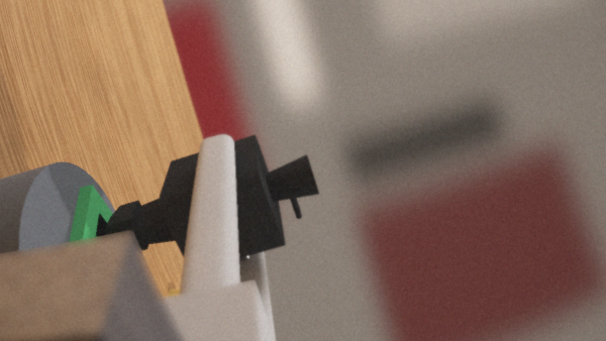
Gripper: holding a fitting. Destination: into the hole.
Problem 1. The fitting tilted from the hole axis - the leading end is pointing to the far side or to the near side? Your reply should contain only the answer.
Far side

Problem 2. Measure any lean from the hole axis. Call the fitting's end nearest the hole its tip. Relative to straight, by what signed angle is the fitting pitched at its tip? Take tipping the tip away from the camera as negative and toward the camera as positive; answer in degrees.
-2°

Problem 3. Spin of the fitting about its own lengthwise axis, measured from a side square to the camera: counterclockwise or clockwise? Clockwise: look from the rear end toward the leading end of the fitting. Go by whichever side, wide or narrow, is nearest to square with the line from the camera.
Counterclockwise

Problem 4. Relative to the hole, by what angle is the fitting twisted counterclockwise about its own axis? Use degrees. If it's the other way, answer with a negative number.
-19

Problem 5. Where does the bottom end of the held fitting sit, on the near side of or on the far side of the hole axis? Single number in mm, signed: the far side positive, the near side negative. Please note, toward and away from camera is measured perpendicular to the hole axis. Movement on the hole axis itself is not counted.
+1

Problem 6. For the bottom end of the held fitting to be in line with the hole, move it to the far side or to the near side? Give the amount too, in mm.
Near side, 1 mm

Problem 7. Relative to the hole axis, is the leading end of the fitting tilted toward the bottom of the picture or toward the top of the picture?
Down
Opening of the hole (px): (106,238)
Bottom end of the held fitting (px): (112,232)
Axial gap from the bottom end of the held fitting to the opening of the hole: 3 mm
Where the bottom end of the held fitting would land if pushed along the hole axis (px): (106,234)
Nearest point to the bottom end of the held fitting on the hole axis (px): (112,236)
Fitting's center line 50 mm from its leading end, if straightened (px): (256,197)
